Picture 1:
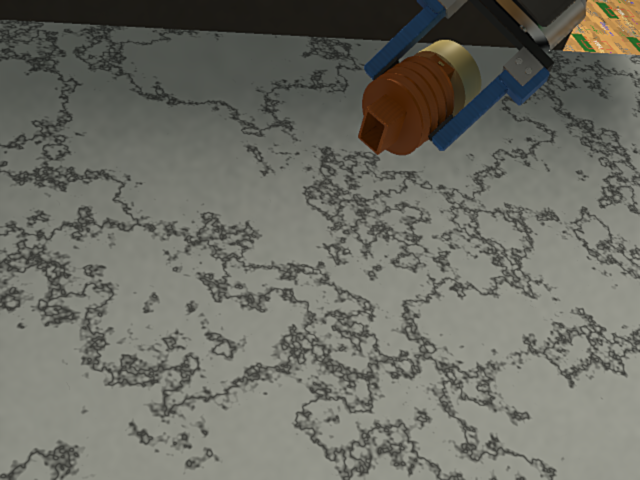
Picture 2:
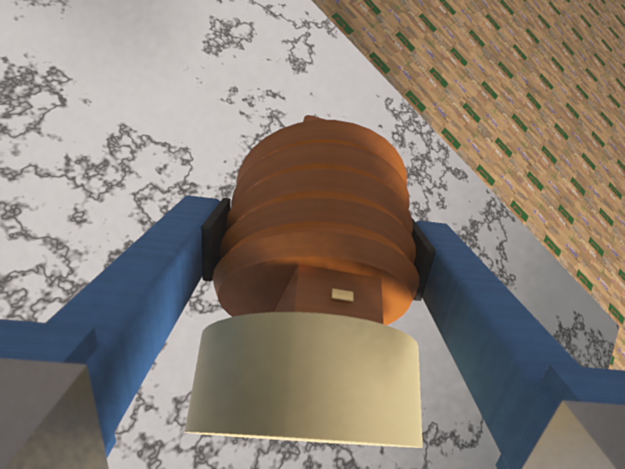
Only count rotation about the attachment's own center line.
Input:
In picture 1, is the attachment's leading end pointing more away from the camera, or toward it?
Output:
toward
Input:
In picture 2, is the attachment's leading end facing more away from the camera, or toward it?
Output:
away
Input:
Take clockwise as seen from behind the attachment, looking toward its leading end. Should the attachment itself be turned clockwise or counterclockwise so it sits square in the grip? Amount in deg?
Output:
counterclockwise, 9 degrees
